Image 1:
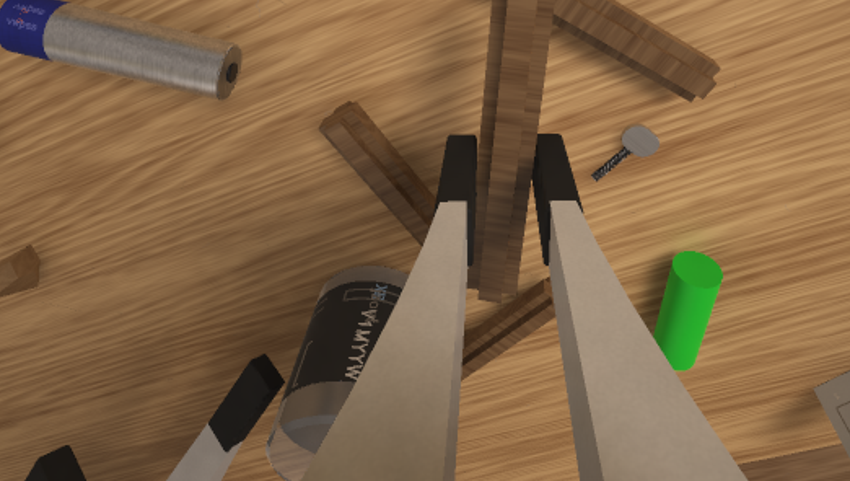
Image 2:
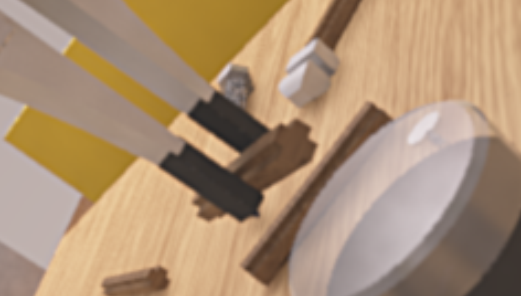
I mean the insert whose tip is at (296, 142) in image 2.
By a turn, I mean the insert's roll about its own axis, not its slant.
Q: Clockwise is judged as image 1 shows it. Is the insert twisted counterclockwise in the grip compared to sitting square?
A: no
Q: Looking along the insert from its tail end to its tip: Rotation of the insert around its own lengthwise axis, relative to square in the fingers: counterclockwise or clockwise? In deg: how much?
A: 7° clockwise
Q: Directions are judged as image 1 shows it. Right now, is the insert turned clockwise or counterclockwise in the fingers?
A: clockwise
